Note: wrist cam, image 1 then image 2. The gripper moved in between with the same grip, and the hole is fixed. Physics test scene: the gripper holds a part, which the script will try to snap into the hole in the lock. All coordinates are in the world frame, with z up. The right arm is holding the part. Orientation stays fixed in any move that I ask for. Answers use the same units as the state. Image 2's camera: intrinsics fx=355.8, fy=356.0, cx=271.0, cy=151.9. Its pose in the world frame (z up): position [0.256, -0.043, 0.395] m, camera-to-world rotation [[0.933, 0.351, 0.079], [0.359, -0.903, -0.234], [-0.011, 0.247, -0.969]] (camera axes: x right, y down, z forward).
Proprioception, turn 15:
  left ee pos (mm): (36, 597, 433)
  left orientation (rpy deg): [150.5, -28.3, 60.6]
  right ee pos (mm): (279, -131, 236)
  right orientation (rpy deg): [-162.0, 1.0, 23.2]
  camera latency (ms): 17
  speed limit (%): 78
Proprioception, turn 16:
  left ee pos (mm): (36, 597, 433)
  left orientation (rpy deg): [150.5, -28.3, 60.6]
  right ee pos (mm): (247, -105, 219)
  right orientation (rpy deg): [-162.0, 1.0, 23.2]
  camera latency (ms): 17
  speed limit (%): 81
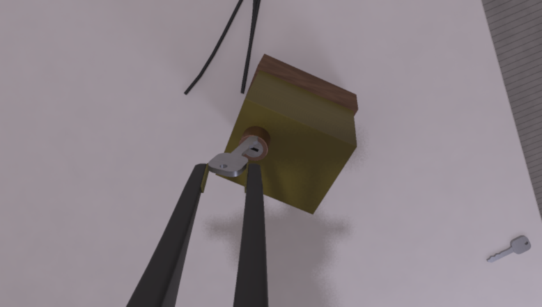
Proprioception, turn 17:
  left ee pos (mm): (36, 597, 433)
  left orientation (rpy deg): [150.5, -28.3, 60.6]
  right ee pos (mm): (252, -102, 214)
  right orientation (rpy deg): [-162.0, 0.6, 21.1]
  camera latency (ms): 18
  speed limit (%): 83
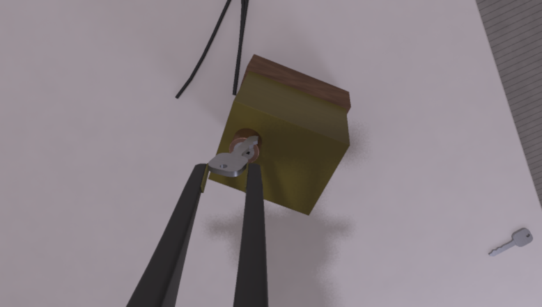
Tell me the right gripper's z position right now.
214 mm
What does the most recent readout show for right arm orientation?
[-162.0, 0.6, 21.1]
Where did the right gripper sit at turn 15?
(279, -131, 236)
